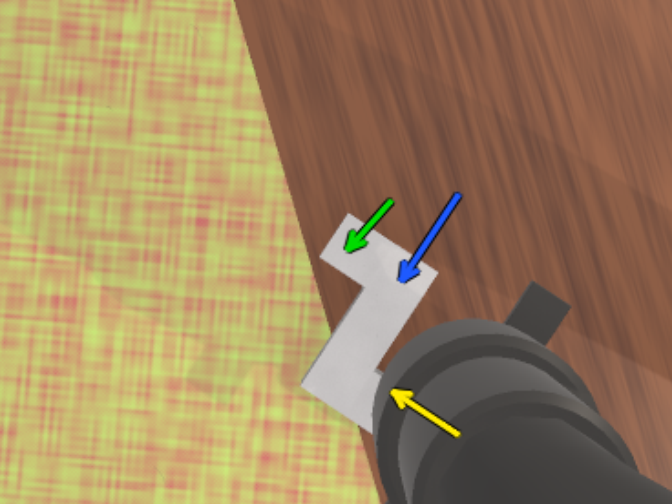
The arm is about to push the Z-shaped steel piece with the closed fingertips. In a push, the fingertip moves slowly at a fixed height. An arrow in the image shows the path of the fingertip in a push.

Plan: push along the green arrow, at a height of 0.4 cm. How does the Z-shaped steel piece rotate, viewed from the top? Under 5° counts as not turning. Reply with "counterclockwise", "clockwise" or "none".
counterclockwise
